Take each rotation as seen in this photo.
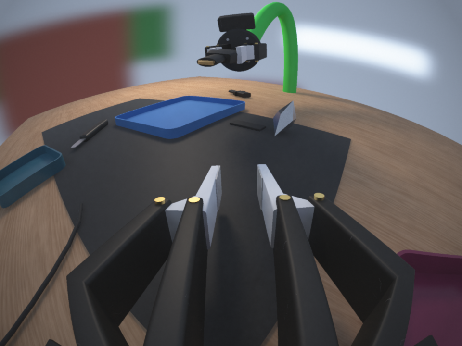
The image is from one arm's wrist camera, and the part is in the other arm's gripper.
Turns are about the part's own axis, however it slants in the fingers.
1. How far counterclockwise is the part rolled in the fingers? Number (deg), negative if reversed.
-8.8
